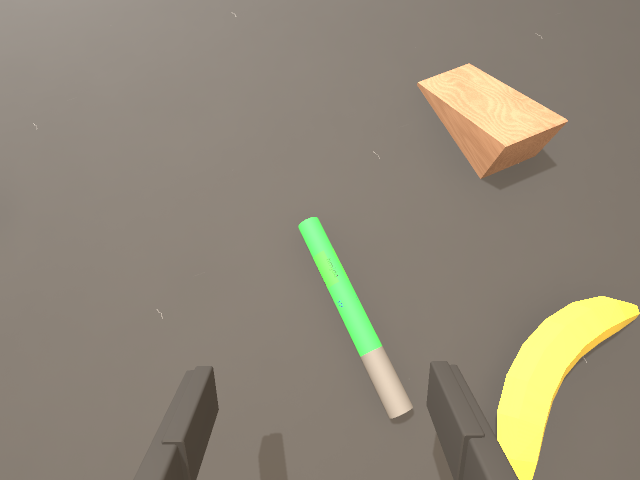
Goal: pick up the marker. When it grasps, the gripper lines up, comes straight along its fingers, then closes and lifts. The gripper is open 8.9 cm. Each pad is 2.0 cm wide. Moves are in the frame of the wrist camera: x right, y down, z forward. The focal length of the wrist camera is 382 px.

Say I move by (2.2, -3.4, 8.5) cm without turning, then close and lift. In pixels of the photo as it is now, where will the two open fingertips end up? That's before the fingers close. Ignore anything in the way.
(286, 284) and (424, 281)

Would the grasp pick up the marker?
No.

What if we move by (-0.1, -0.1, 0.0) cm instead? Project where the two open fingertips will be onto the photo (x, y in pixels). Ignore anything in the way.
(215, 385) and (426, 381)

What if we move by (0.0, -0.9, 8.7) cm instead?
(252, 321) and (389, 318)

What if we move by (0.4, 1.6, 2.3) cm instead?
(238, 403) and (423, 399)

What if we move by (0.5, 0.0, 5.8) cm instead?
(252, 348) and (408, 345)
